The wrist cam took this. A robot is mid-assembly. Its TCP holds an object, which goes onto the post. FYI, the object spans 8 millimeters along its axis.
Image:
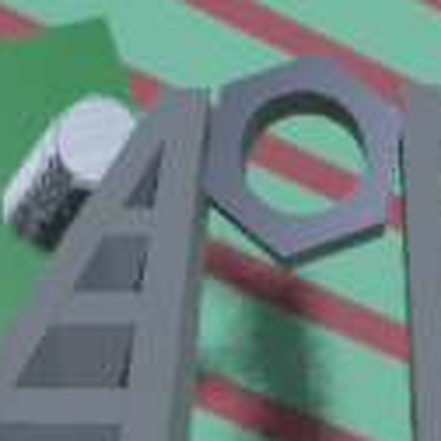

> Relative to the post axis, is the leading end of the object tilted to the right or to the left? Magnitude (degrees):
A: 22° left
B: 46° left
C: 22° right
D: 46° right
C
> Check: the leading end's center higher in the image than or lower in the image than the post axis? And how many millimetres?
lower, 7.6 mm
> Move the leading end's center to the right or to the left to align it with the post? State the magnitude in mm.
left, 14.1 mm
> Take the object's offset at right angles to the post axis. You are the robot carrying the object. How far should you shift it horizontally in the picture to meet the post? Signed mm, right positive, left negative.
-14.1 mm
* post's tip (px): [99, 140]
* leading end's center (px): [305, 172]
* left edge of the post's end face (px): [55, 135]
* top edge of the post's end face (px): [102, 96]
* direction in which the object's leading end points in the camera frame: [-0.01, 0.25, 0.97]
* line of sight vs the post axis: 19°
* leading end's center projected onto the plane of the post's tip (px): [227, 223]
